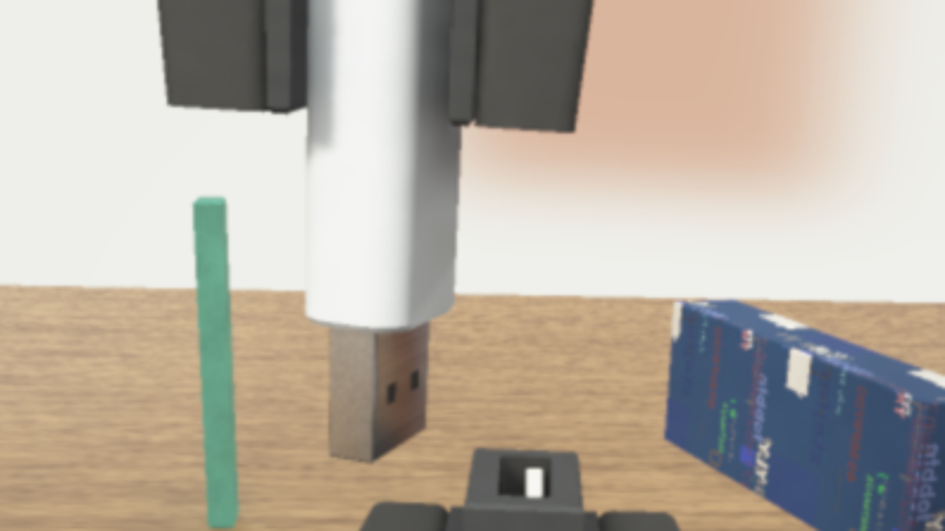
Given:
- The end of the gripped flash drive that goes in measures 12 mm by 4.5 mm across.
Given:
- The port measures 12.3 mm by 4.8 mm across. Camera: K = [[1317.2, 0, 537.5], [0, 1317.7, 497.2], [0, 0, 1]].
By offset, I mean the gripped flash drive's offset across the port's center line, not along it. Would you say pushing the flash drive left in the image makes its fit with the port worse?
Yes
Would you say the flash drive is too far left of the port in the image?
Yes
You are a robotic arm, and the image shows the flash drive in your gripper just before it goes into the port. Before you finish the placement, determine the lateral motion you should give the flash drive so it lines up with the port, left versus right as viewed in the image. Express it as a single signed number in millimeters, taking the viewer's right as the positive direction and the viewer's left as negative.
+13.5 mm
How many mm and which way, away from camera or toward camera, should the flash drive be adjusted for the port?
1.9 mm toward the camera.
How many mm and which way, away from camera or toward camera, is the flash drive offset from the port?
1.9 mm away from the camera.
